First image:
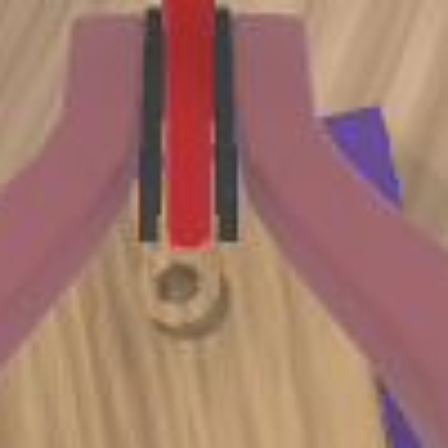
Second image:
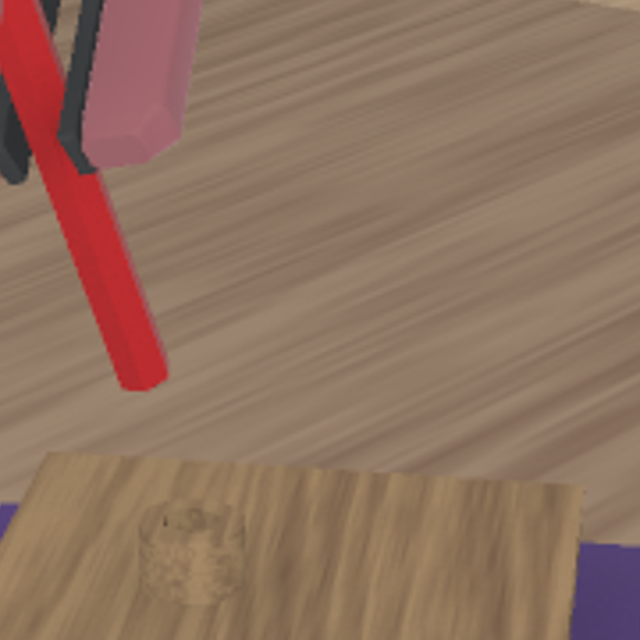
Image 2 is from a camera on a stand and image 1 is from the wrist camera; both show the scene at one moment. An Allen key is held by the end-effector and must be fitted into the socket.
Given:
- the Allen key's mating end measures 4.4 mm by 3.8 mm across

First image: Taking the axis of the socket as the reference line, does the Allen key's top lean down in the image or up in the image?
Up
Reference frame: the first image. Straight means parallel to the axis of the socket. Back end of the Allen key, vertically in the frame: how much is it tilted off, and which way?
18°, up
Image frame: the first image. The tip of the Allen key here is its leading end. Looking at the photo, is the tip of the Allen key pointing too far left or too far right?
It's pointing too far left.
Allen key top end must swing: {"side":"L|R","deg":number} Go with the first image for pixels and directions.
{"side":"L","deg":12}
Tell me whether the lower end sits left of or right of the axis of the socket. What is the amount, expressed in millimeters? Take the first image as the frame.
Right, 3.6 mm
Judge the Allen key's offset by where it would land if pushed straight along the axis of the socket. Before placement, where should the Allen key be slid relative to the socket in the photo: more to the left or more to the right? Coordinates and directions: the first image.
It should be slid more to the left.
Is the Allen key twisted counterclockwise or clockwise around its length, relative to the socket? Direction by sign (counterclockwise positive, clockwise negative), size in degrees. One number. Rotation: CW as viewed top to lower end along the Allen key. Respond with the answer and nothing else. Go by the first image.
+8
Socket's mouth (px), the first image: [178, 284]
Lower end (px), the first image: [188, 233]
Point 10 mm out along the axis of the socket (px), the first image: [154, 249]
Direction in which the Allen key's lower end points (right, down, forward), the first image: [0.00, 0.70, 0.71]
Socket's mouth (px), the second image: [191, 520]
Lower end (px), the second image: [146, 377]
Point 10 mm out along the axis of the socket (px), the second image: [193, 401]
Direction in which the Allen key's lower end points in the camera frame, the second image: [0.35, 0.71, 0.61]
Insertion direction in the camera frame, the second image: [0.04, 0.88, 0.47]
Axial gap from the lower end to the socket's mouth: 11.8 mm
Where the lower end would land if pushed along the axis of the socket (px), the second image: [146, 517]
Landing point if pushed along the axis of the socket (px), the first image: [213, 275]
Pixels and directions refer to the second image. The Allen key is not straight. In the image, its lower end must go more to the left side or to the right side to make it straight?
left
